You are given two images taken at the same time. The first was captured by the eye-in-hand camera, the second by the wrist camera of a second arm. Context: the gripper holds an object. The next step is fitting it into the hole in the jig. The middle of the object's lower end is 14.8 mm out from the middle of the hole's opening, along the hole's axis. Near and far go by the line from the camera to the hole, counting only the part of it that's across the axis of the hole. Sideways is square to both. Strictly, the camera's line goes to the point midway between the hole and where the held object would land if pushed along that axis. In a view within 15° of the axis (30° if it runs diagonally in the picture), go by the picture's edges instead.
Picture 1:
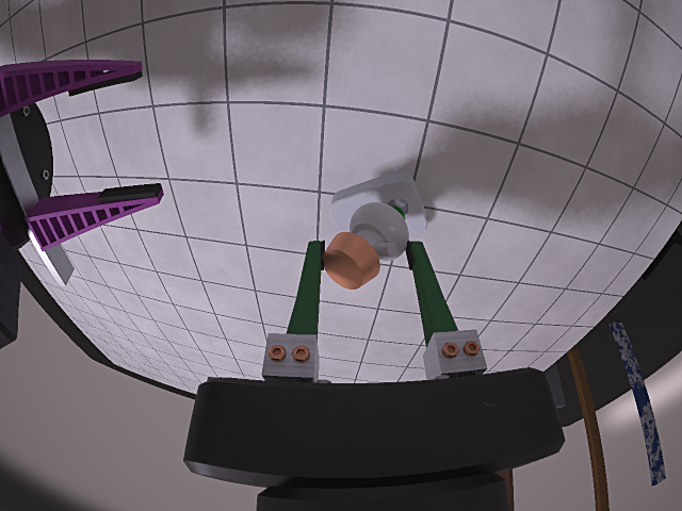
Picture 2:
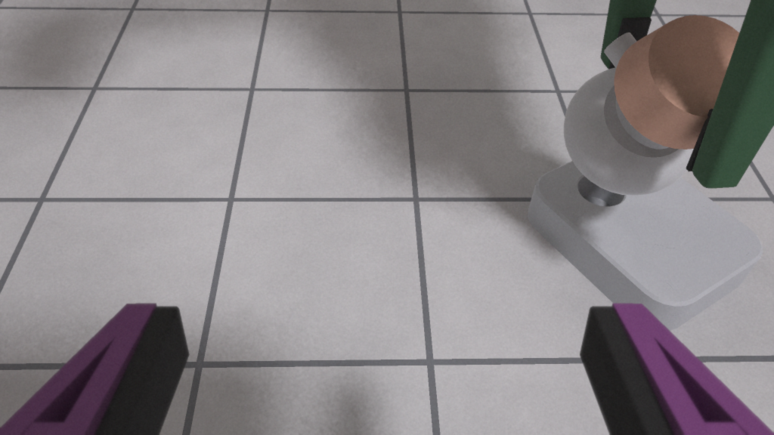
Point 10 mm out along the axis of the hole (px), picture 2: [611, 163]
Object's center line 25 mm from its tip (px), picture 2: [641, 120]
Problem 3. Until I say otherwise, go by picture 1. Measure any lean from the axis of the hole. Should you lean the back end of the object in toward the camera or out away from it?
away
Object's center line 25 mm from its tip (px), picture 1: [372, 238]
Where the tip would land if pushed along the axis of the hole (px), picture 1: [394, 200]
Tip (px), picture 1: [395, 215]
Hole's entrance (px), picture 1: [397, 208]
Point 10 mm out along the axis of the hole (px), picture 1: [398, 218]
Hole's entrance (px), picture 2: [601, 188]
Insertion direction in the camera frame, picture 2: [-0.03, 0.68, 0.74]
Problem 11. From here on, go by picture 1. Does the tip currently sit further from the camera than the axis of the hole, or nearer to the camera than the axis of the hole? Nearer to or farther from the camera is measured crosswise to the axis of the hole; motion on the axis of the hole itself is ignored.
Nearer
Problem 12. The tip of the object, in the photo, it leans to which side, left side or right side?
right
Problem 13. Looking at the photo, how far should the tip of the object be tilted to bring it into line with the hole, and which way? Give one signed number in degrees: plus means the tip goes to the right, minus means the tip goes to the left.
-27.8°
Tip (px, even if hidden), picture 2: [600, 157]
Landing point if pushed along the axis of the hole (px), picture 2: [586, 195]
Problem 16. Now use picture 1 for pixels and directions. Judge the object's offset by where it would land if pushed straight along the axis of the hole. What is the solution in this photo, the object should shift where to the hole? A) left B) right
B
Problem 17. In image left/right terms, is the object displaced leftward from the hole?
Yes
